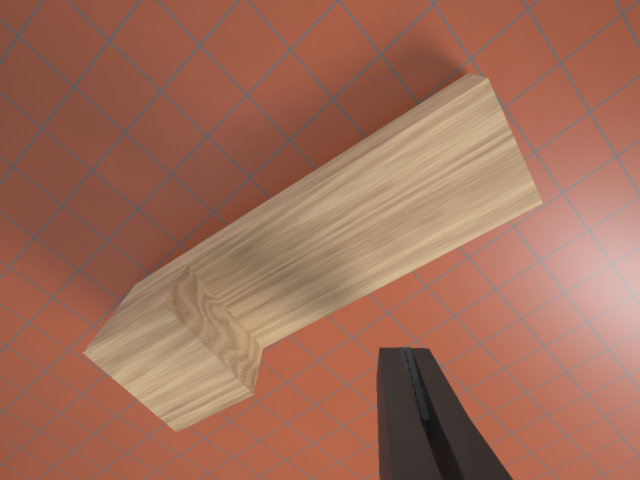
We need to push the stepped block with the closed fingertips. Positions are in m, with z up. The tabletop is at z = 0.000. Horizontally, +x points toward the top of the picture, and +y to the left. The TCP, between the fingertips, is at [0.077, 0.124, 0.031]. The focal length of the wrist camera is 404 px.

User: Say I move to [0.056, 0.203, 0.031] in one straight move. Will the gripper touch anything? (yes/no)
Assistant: yes
